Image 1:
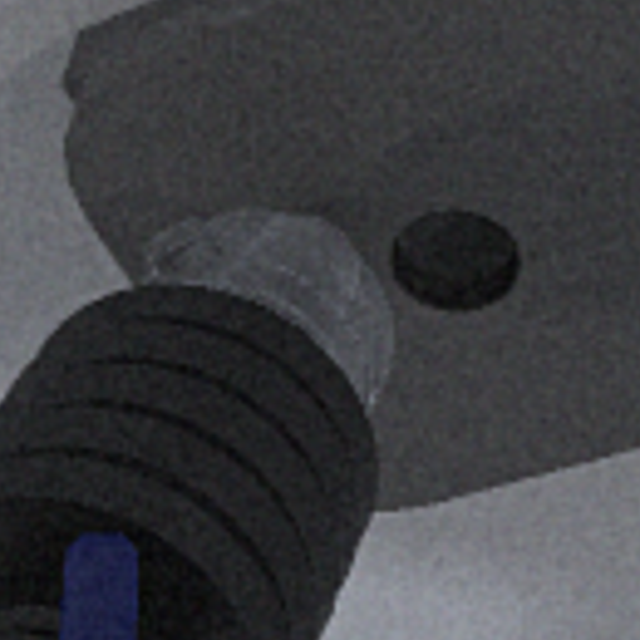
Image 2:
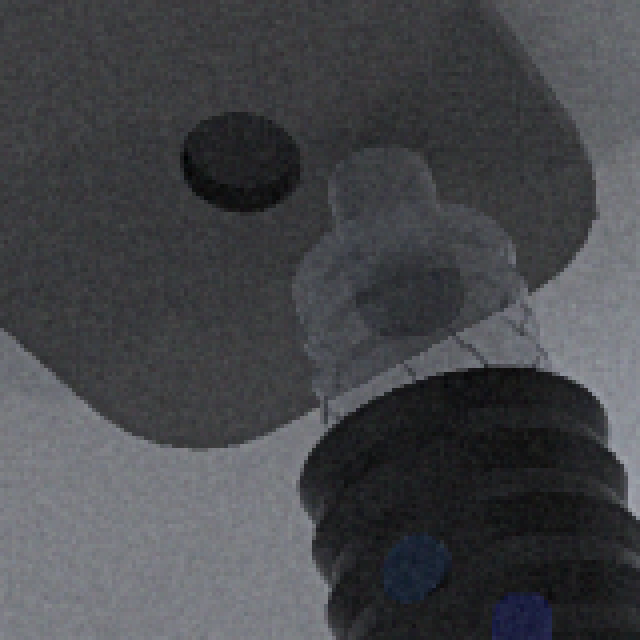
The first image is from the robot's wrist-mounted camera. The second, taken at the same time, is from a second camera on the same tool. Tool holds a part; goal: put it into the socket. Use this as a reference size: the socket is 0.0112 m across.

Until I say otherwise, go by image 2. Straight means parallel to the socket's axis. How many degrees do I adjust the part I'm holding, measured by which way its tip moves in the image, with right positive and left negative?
9.4°
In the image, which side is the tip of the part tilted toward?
Left
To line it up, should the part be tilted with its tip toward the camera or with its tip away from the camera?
Tilt it 12.7° with its tip away from the camera.
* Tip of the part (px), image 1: [304, 265]
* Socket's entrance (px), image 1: [455, 262]
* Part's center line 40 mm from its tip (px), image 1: [174, 490]
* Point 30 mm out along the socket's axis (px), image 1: [433, 499]
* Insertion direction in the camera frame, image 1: [0.13, -0.69, 0.72]
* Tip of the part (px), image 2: [378, 180]
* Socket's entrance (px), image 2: [241, 164]
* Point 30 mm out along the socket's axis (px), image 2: [236, 357]
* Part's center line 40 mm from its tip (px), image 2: [471, 516]
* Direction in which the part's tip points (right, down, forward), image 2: [-0.28, -0.83, 0.49]
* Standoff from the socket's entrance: 3 mm
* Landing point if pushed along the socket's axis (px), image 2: [377, 161]
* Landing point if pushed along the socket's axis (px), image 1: [308, 241]
